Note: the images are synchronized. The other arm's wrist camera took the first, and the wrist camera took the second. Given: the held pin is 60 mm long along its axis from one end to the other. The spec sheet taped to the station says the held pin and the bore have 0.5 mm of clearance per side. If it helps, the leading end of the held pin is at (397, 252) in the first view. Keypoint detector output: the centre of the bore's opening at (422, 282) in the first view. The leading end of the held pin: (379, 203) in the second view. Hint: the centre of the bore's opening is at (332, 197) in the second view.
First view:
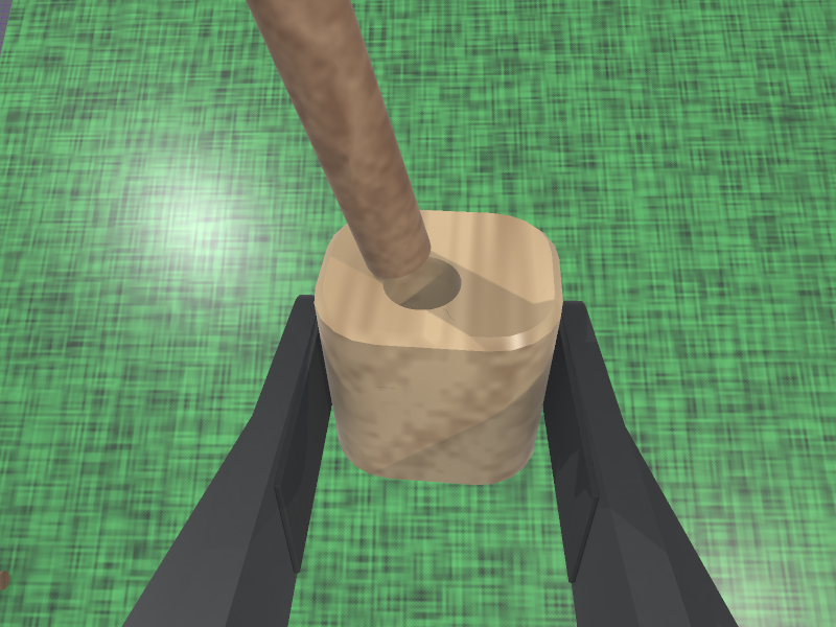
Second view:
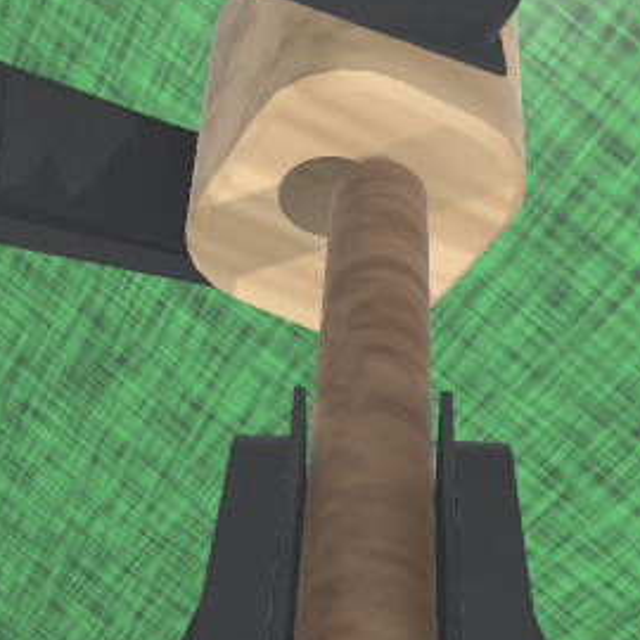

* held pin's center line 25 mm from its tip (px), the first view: (311, 32)
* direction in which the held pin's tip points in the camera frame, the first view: [0.24, 0.60, 0.76]
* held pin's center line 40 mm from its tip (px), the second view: (367, 572)
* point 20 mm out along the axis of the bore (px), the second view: (320, 403)
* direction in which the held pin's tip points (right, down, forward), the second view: [0.04, -0.62, 0.79]
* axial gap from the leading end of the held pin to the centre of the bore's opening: 2 mm
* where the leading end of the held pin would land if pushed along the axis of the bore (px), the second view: (379, 187)
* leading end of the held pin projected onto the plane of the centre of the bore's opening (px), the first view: (398, 265)
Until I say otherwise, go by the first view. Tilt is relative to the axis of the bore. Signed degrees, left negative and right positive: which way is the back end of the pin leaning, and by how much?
-13°
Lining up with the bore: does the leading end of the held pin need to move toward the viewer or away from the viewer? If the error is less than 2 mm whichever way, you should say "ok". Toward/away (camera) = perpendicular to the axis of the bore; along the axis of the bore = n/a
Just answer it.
toward
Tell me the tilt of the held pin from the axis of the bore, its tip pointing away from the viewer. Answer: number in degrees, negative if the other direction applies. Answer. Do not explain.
6
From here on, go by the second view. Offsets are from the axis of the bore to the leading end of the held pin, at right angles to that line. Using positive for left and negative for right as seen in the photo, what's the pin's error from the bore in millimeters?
-4 mm
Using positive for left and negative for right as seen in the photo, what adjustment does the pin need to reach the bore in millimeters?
+4 mm
